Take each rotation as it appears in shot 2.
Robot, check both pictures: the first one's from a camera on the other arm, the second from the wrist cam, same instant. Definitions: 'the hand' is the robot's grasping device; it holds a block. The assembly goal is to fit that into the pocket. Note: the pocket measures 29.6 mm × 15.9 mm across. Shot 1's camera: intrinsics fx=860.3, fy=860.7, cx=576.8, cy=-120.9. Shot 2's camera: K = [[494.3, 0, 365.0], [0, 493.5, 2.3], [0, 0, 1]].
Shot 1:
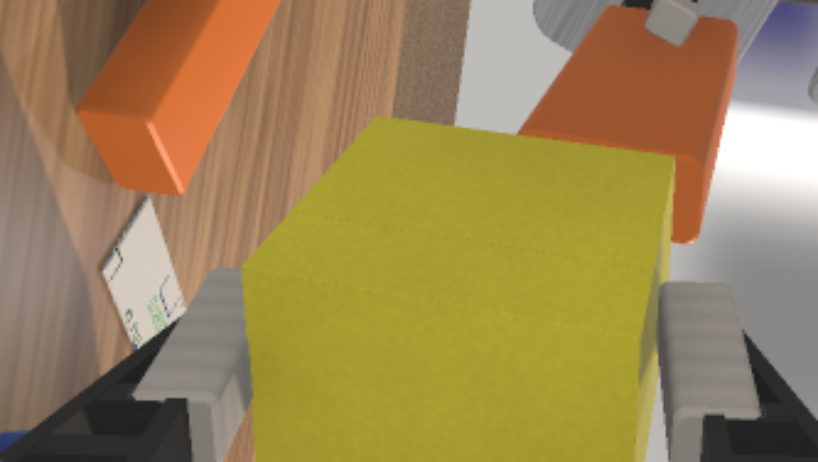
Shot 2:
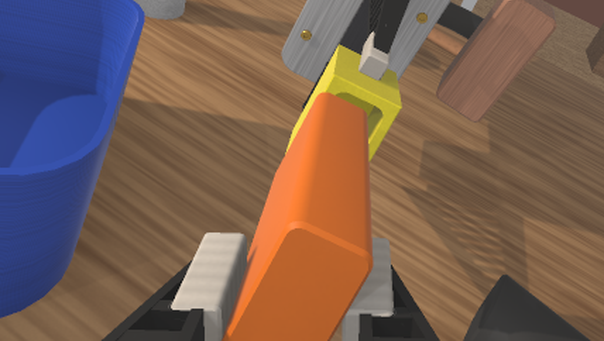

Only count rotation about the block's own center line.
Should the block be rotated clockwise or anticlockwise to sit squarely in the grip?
anticlockwise
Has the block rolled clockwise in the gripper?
yes
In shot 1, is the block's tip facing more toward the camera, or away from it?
toward
